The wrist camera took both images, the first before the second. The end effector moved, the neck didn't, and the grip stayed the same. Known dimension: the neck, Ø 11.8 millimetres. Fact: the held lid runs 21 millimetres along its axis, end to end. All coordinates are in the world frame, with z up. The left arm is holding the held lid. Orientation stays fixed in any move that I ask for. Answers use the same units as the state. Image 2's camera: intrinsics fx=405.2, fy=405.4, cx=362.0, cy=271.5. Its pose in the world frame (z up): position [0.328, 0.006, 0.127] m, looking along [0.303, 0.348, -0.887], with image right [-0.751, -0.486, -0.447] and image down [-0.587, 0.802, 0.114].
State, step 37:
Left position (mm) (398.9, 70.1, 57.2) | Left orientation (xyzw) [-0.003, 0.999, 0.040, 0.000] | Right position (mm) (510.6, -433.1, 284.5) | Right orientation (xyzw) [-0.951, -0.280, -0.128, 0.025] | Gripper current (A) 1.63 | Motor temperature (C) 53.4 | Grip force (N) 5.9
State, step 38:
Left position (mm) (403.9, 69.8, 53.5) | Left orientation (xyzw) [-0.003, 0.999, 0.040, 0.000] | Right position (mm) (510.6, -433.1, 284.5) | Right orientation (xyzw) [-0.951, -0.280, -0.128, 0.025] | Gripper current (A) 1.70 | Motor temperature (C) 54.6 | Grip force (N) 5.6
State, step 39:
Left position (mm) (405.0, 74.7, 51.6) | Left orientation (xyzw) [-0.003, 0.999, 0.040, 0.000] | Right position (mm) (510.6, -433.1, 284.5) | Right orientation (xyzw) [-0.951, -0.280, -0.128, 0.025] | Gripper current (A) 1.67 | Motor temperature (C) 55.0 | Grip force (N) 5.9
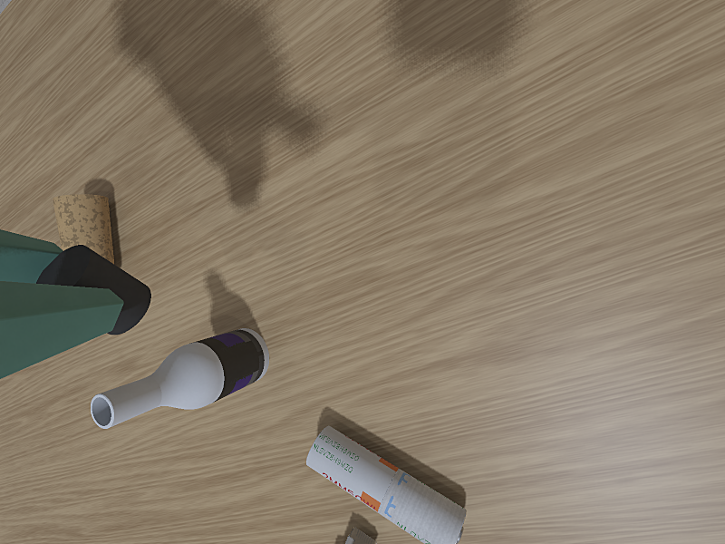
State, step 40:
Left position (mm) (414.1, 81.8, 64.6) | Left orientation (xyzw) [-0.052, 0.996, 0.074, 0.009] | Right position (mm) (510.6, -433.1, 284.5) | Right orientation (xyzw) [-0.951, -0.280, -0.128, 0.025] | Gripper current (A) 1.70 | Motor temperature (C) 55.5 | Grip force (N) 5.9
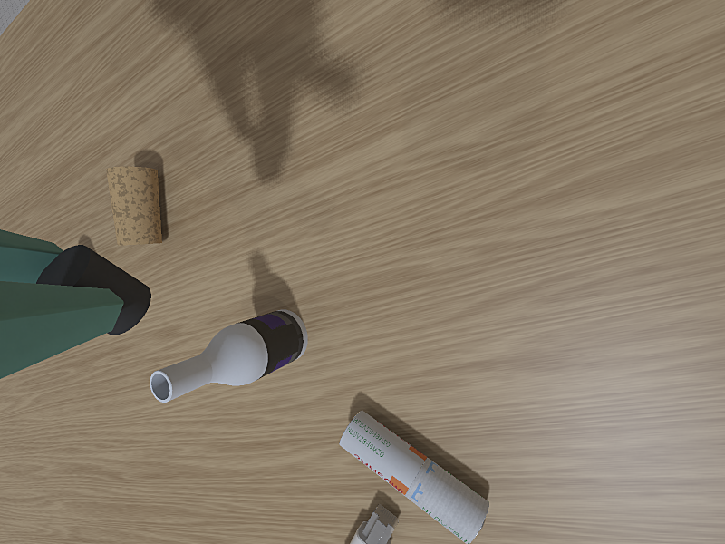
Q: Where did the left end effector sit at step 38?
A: (403.9, 69.8, 53.5)
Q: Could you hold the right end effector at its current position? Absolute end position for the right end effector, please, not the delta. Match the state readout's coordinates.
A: (510.6, -433.1, 284.5)
